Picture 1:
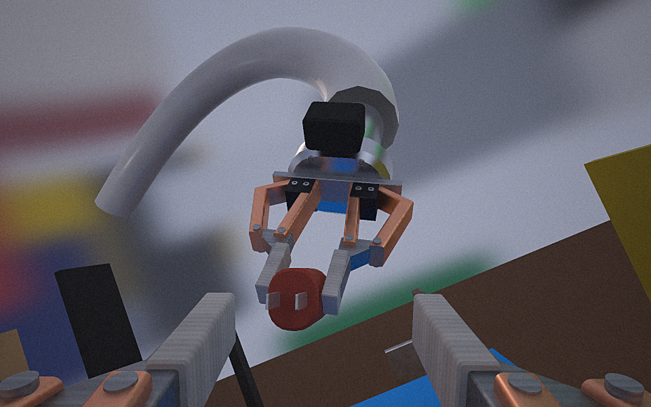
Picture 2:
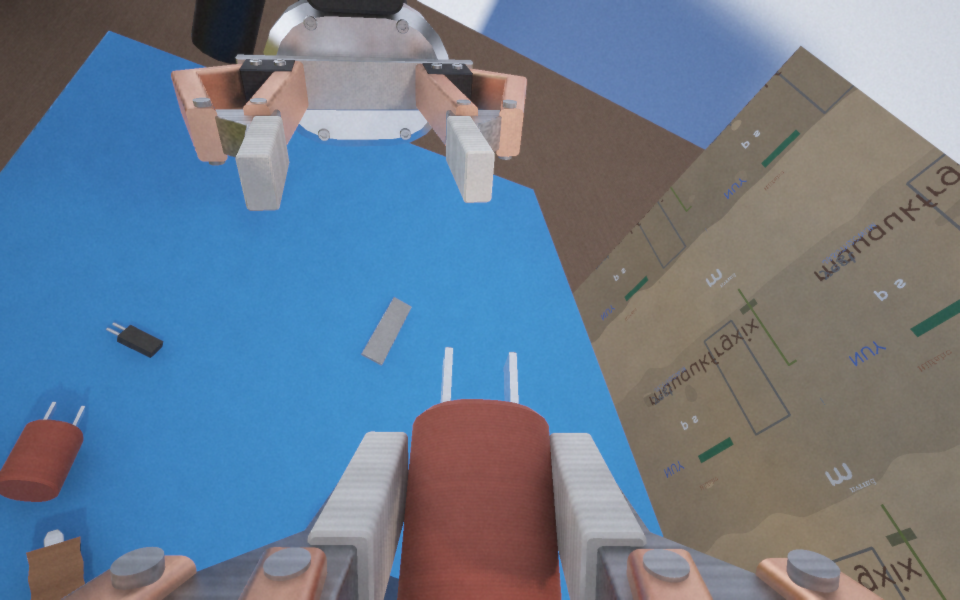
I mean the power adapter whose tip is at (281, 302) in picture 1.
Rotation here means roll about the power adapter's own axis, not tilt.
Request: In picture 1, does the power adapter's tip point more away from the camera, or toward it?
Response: toward
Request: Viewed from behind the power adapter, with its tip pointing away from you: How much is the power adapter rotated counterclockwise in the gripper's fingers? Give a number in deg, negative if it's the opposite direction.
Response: -8
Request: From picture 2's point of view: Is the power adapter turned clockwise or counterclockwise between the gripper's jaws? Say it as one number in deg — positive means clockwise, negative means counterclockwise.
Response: 8
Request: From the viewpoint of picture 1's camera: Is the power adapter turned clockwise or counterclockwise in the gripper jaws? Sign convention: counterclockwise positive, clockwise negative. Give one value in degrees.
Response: 8
